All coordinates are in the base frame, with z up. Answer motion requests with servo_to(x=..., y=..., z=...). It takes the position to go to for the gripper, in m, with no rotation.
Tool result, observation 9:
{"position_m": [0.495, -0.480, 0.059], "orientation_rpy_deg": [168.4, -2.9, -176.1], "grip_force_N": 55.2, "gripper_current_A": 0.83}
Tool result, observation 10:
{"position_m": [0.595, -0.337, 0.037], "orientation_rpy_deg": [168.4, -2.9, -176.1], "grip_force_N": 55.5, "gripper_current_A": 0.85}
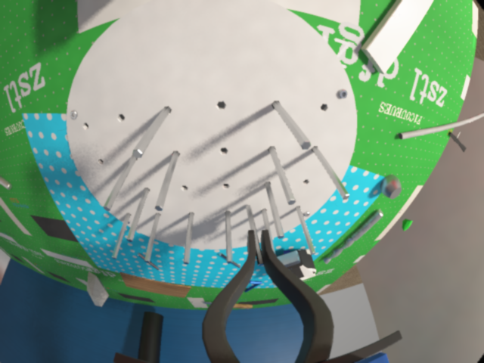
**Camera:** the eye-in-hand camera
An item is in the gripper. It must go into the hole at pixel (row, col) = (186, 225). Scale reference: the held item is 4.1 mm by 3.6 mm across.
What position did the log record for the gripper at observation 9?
[0.495, -0.480, 0.059]
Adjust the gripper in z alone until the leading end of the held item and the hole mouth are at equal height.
servo_to(x=0.595, y=-0.337, z=0.035)
